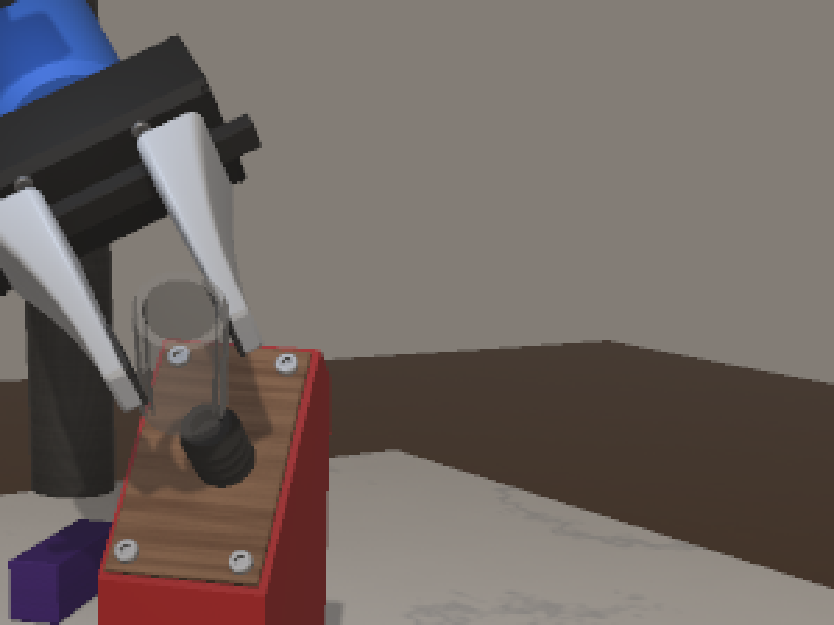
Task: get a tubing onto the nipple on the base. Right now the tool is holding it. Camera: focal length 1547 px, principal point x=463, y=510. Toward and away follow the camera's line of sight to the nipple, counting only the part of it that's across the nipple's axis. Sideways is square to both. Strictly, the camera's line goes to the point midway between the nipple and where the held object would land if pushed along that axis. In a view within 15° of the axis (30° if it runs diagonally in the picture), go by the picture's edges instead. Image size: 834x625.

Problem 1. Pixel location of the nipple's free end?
x=206, y=424
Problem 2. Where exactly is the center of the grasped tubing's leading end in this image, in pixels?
x=183, y=399
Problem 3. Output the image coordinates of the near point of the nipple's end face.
x=216, y=443
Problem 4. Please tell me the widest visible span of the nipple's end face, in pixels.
51 px
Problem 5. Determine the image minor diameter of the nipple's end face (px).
42 px
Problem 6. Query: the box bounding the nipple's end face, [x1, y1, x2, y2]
[181, 402, 230, 446]
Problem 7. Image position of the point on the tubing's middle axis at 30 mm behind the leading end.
x=181, y=333
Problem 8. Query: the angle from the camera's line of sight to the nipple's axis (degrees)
33°
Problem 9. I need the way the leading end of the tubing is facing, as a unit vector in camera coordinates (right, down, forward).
[-0.14, 0.46, 0.87]
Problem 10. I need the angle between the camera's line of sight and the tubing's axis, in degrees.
32°
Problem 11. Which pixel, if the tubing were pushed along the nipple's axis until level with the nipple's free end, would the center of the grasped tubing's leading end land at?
x=196, y=424
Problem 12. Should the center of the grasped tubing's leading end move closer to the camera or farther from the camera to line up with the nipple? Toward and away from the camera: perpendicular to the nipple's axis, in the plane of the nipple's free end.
closer
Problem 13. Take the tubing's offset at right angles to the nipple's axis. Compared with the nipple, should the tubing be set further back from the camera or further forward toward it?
Further forward
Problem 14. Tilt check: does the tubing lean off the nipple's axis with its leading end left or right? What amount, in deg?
left, 14°
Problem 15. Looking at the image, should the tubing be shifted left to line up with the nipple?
No
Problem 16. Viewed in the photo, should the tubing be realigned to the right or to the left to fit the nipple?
Right
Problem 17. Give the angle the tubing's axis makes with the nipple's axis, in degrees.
15°
